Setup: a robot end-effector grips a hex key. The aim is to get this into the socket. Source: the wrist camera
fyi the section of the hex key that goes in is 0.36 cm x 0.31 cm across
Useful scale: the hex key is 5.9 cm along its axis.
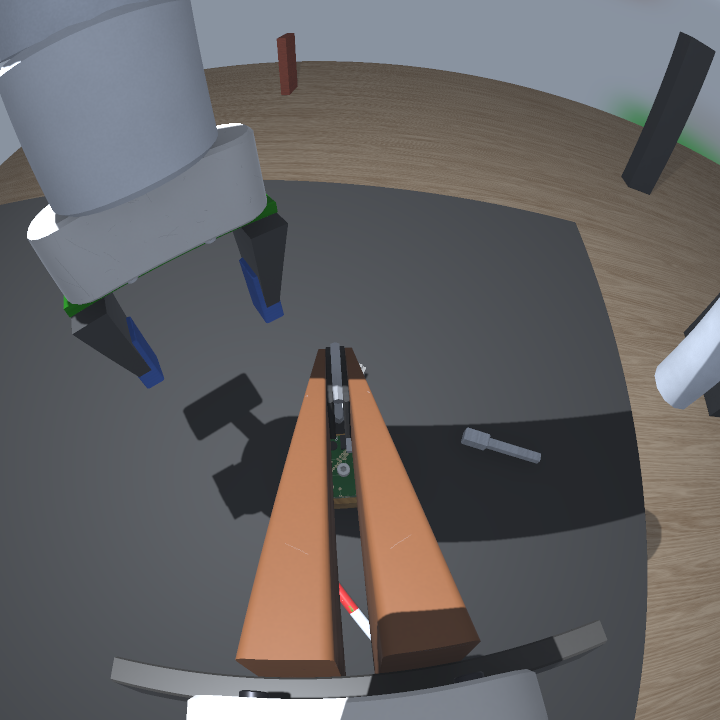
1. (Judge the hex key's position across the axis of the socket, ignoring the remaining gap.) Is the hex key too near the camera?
No
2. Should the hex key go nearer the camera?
Yes
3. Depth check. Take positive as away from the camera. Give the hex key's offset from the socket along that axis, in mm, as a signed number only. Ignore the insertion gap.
+2.1
